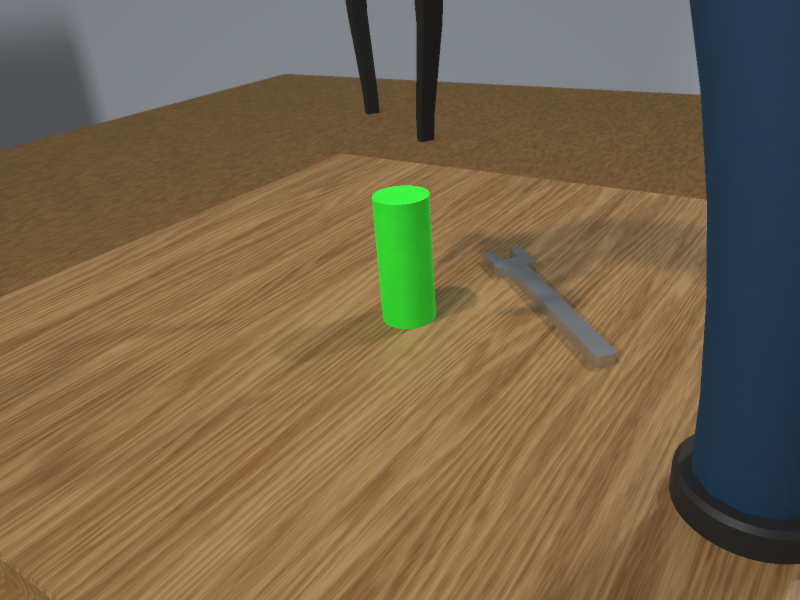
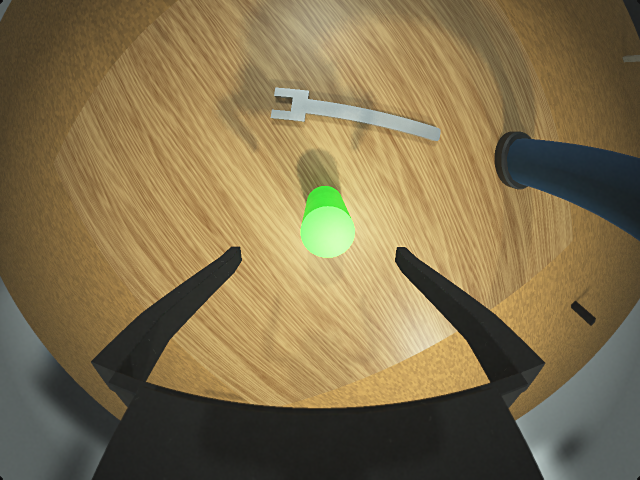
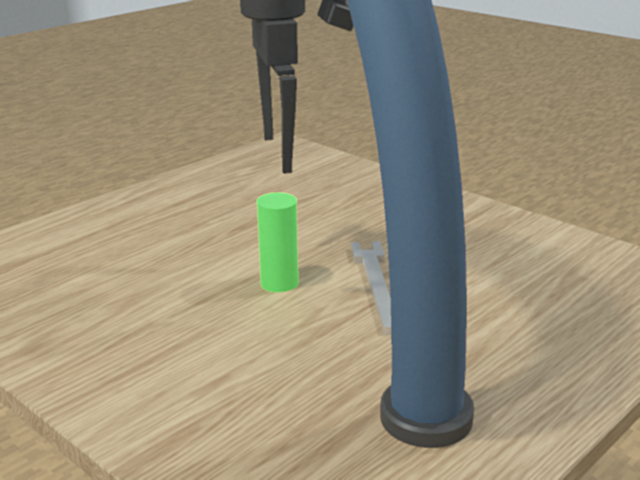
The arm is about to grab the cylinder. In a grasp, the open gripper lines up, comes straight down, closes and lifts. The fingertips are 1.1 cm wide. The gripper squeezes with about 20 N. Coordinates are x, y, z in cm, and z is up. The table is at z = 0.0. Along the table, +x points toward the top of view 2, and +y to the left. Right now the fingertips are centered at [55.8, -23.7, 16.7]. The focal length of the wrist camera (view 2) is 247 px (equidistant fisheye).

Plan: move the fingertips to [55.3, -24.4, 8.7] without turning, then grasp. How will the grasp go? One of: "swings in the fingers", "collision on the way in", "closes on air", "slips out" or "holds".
holds

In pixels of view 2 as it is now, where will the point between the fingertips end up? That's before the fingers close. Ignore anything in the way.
[326, 224]

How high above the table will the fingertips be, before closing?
8.7 cm

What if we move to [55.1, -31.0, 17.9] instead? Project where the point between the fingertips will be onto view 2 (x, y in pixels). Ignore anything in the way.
[428, 270]

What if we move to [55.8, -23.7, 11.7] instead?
[318, 229]
